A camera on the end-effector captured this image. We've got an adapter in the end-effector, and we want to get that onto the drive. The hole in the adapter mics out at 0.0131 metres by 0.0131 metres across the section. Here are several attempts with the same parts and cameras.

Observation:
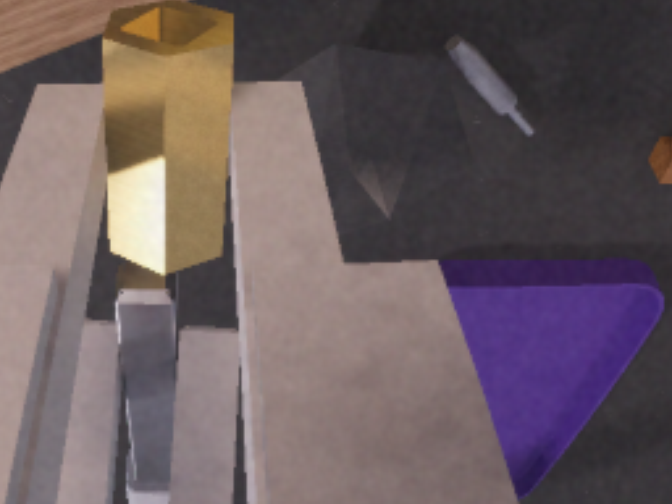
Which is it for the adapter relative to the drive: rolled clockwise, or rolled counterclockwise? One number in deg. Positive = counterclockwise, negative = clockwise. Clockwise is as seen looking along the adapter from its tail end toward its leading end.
-32
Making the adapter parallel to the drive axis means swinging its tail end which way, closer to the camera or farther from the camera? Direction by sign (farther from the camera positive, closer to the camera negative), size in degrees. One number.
0
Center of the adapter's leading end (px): [167, 234]
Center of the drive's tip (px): [145, 276]
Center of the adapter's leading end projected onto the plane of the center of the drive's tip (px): [169, 273]

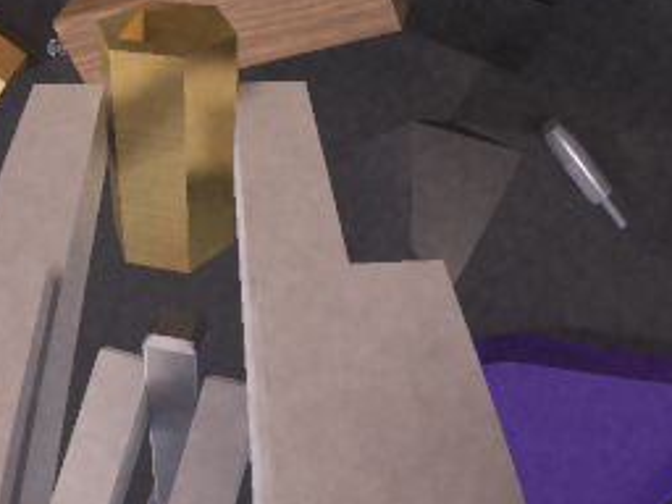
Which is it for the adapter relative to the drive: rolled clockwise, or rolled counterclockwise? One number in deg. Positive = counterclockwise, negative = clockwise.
0
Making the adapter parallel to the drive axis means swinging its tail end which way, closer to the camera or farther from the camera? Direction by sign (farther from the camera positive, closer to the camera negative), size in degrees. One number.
0
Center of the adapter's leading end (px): [173, 233]
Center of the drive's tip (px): [176, 324]
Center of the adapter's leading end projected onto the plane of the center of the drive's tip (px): [176, 324]

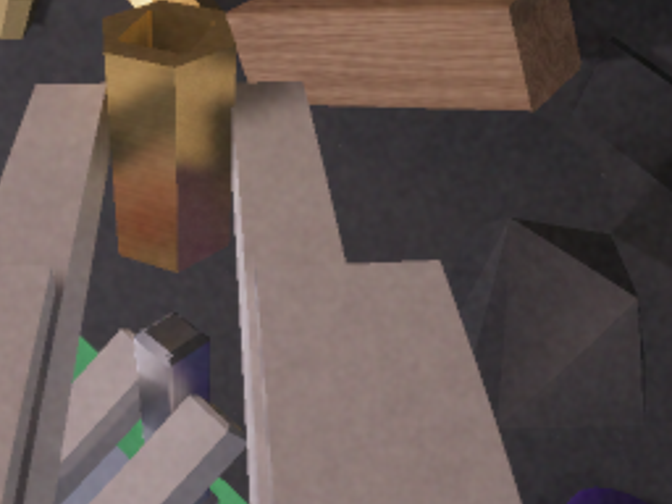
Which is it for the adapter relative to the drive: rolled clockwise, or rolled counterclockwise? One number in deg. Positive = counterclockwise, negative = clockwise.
25
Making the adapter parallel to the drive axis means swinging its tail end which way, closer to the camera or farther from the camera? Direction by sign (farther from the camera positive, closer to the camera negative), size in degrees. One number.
3
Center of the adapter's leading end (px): [170, 230]
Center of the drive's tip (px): [171, 332]
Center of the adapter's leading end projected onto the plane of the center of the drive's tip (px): [174, 320]

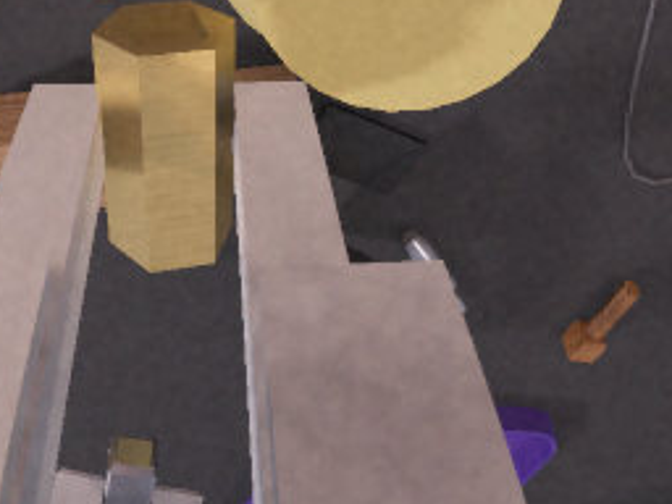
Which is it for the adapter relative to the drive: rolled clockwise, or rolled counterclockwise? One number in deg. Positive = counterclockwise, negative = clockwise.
13
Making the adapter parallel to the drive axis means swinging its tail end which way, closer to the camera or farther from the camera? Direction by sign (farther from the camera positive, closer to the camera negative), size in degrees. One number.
1
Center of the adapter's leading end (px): [171, 234]
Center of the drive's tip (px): [134, 452]
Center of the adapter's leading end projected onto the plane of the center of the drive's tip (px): [134, 436]

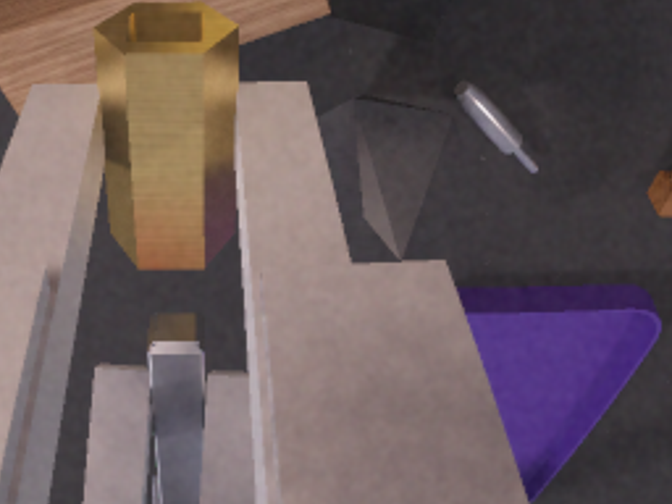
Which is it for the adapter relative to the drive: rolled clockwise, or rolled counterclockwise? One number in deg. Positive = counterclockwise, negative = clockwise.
0
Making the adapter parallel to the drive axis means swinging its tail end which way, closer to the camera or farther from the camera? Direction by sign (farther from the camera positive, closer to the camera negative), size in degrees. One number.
0
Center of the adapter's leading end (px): [172, 234]
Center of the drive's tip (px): [176, 327]
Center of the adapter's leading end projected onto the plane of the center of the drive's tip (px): [176, 327]

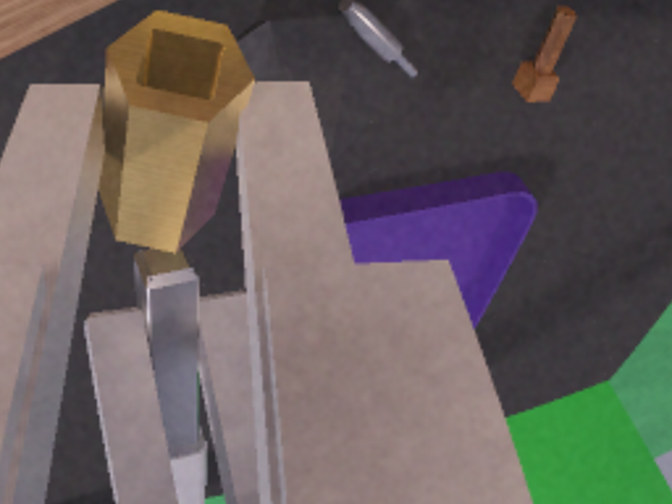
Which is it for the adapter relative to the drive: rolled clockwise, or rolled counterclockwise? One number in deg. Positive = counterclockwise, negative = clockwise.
-26
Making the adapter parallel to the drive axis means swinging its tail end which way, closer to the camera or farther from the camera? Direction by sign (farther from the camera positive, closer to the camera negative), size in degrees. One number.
20
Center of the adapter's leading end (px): [155, 202]
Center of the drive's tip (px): [165, 259]
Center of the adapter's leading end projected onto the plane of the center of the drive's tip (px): [158, 260]

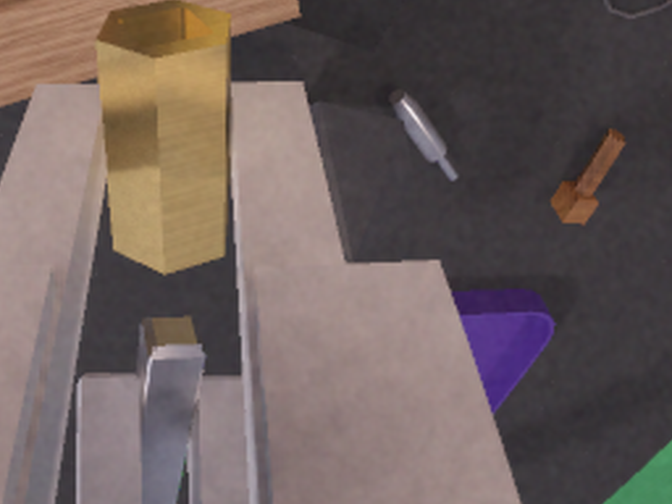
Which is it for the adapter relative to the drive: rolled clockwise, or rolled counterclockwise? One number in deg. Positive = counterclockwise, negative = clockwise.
14
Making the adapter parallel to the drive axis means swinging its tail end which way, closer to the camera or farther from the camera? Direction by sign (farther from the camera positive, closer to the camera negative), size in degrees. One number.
2
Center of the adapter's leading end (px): [172, 234]
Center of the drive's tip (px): [174, 331]
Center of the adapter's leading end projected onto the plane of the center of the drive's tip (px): [161, 315]

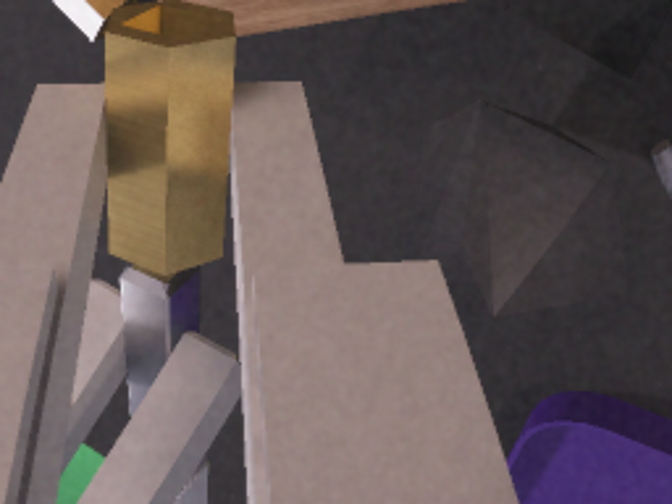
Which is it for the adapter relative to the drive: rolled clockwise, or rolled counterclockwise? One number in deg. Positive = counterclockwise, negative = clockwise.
3
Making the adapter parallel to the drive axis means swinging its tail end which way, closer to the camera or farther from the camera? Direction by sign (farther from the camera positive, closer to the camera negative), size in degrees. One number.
-3
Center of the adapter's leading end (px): [166, 238]
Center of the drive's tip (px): [160, 264]
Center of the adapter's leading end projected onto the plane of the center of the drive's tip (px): [167, 264]
